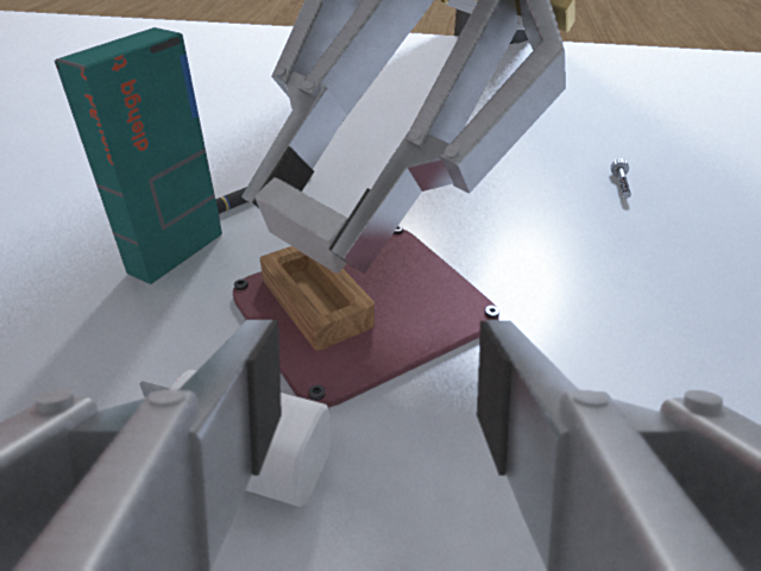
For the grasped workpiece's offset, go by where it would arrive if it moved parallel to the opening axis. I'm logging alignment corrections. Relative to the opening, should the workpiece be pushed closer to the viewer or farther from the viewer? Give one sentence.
It should be pushed closer to the viewer.
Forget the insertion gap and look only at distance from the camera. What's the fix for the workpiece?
Move it toward the camera.
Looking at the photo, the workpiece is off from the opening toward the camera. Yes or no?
No
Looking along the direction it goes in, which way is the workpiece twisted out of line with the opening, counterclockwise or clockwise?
It's twisted 20° counterclockwise out of line.
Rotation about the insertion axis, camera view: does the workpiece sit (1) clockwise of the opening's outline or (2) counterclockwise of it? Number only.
2
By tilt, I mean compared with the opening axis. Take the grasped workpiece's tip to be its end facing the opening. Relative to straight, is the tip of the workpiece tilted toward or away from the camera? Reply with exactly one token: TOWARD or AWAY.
AWAY
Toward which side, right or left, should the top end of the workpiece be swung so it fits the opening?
right
